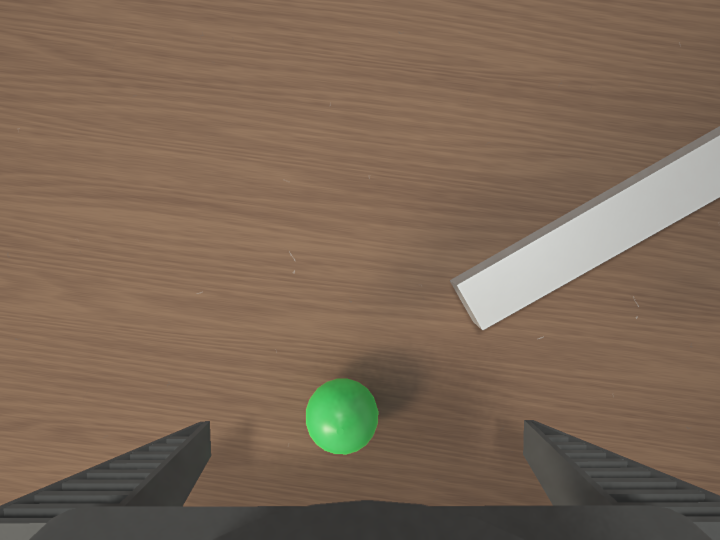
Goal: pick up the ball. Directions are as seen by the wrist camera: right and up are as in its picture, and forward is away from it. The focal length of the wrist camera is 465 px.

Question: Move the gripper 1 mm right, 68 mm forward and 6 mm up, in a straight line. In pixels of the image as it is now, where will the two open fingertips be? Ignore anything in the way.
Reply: [258, 372] and [474, 371]

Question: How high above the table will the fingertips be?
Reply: -11 mm

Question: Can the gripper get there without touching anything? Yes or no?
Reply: No

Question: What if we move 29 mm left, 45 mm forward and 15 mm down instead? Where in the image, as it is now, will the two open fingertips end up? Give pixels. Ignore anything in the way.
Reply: [176, 434] and [416, 433]

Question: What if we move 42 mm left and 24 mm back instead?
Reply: [28, 470] and [399, 469]

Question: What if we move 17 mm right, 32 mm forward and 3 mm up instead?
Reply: [279, 401] and [537, 400]
